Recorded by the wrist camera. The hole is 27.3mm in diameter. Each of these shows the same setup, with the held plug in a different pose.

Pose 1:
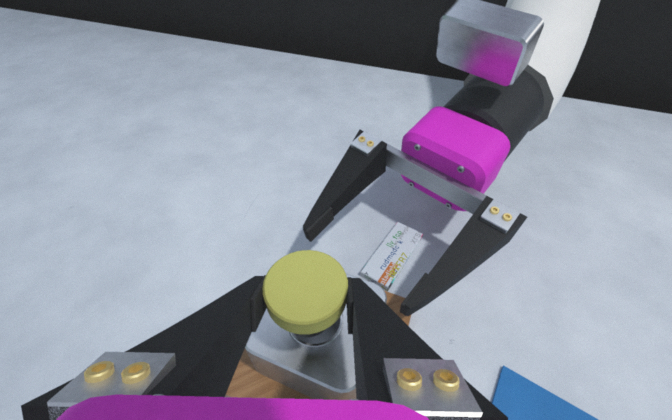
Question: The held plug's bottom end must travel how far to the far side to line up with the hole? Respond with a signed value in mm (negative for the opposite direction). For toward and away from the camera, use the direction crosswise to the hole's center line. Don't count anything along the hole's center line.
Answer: 3.4
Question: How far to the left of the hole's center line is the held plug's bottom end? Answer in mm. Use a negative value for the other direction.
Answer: 3.2
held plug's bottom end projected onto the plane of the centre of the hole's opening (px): (310, 325)
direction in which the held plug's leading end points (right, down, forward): [-0.01, 0.70, 0.71]

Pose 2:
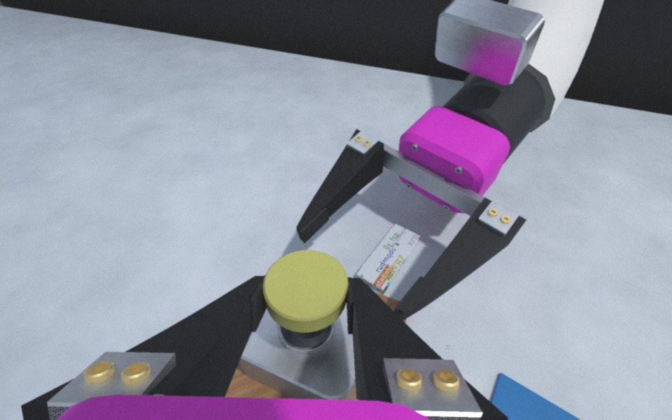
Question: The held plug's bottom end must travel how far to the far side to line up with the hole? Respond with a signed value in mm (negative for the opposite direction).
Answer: 1.5
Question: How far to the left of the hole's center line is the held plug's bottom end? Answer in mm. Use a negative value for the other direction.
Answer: -1.2
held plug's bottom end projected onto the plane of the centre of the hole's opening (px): (308, 324)
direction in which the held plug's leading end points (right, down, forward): [-0.03, 0.74, 0.67]

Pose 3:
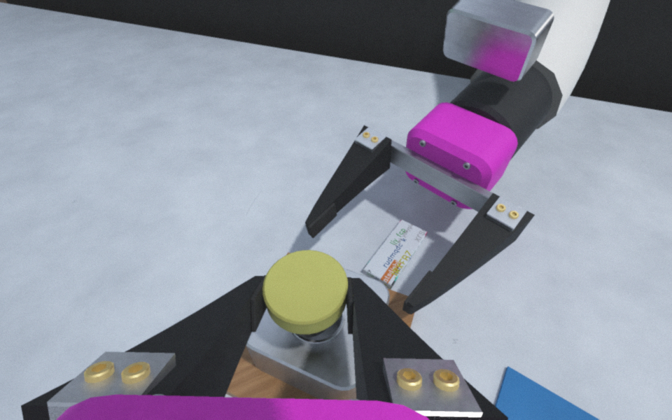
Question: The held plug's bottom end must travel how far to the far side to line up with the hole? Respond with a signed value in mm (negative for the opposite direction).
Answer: 3.4
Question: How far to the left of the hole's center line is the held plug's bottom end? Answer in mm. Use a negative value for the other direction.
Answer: 3.7
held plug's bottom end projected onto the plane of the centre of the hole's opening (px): (310, 321)
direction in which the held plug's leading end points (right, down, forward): [0.00, 0.70, 0.71]

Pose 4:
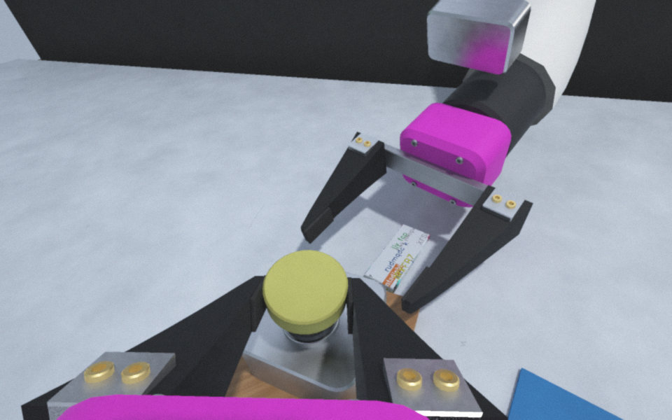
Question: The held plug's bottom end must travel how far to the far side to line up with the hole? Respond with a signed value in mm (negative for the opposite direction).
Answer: 1.9
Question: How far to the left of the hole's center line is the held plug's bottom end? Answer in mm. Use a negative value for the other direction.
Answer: 0.5
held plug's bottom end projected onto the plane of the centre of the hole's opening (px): (309, 318)
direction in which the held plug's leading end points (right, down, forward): [-0.01, 0.70, 0.71]

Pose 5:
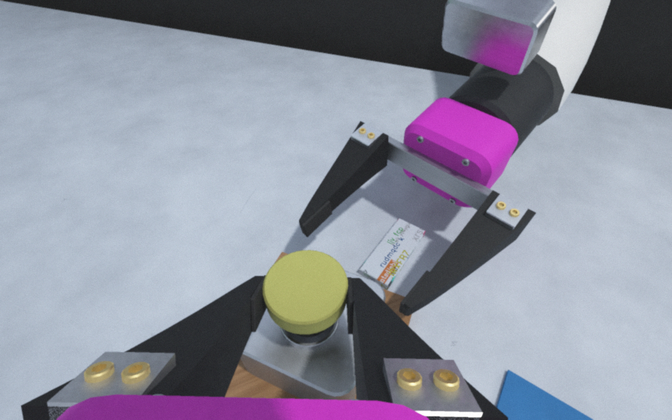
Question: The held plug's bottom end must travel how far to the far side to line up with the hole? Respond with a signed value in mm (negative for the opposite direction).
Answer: 0.0
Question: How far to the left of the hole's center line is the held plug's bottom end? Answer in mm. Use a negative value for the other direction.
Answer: 0.0
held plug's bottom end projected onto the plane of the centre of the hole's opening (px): (309, 316)
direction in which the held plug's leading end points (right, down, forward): [-0.01, 0.70, 0.71]

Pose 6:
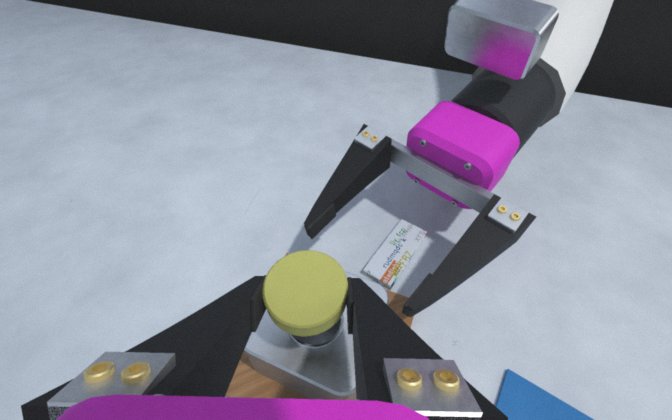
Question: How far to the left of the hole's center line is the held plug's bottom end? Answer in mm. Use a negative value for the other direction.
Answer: 2.8
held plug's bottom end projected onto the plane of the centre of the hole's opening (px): (310, 319)
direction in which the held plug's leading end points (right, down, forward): [-0.01, 0.65, 0.76]

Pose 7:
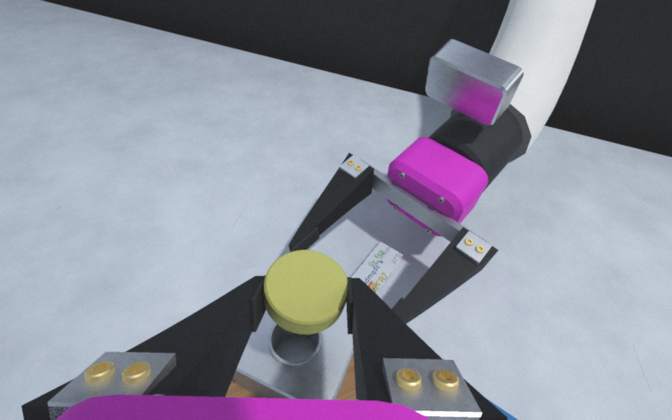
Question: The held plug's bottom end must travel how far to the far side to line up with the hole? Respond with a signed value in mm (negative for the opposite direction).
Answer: 1.2
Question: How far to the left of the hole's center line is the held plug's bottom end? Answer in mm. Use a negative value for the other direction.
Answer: -2.8
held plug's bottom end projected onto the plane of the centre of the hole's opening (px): (300, 338)
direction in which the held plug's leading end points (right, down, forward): [-0.18, 0.69, 0.70]

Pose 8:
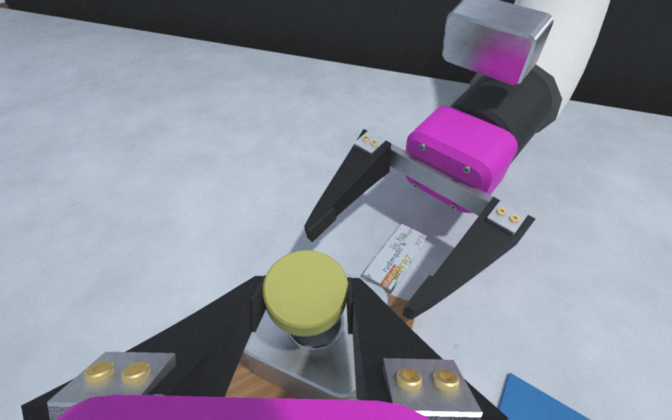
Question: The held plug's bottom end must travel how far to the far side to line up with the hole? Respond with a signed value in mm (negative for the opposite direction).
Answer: -1.0
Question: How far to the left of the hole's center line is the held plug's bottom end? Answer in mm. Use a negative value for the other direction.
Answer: 4.1
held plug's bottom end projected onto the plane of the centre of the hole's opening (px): (307, 319)
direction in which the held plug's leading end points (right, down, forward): [-0.06, 0.64, 0.76]
